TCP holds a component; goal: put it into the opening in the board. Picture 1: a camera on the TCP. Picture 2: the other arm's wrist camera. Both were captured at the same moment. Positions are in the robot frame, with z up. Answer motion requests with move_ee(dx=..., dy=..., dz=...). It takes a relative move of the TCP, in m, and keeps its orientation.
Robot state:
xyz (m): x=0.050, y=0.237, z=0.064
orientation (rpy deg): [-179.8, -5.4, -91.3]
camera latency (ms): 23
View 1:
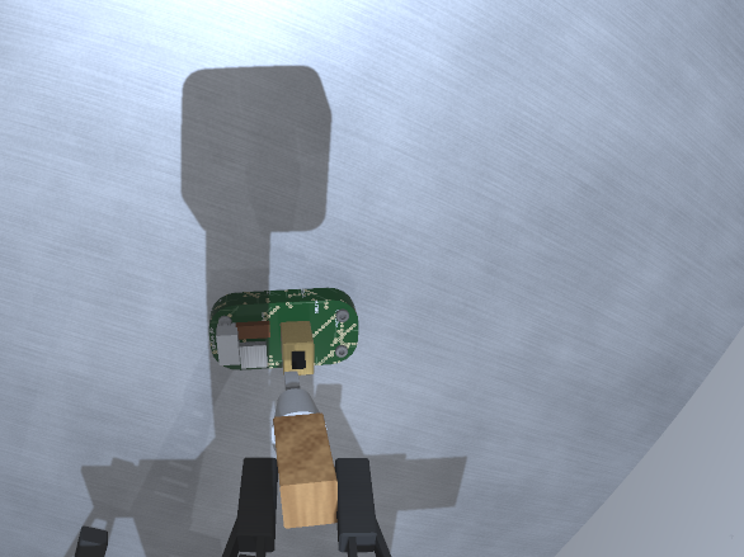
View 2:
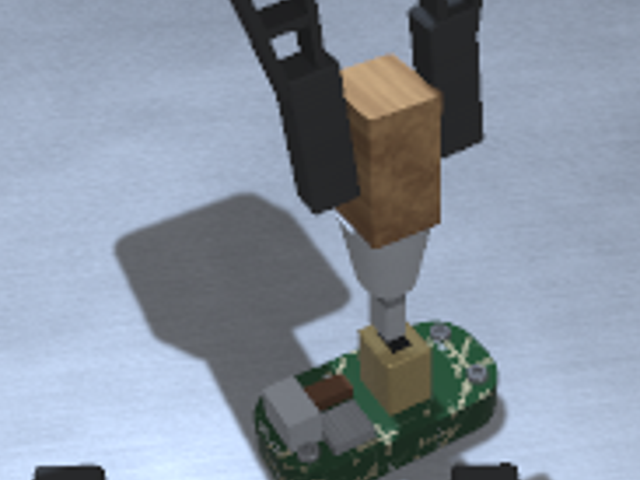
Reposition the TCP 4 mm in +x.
move_ee(dx=0.004, dy=0.000, dz=0.000)

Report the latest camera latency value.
23 ms

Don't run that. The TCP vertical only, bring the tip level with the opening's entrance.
move_ee(dx=0.000, dy=0.000, dz=-0.006)
